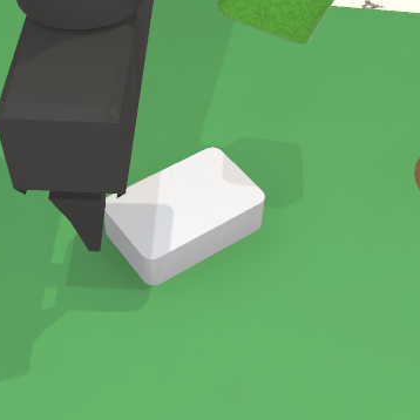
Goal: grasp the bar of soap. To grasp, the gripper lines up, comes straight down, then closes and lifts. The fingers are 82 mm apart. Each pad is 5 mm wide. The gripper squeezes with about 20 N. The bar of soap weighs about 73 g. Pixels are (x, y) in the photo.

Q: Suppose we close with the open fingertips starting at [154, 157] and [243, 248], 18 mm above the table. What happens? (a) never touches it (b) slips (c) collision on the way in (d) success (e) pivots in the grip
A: d
